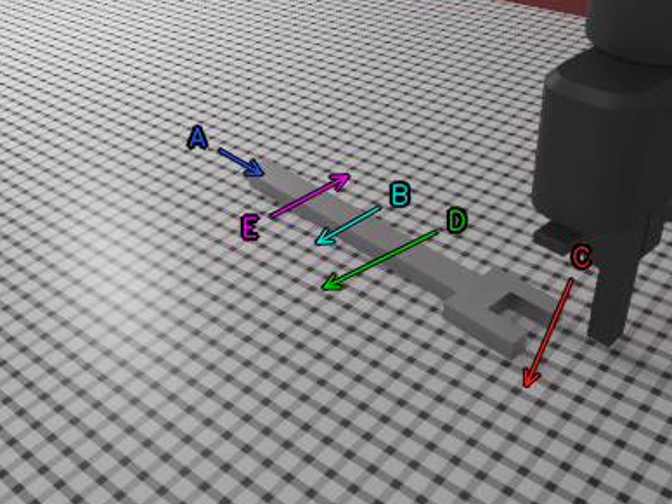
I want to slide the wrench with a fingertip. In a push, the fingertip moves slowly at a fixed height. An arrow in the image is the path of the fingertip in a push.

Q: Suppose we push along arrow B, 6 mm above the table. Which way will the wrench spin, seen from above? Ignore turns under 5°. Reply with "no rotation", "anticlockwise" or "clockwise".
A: anticlockwise
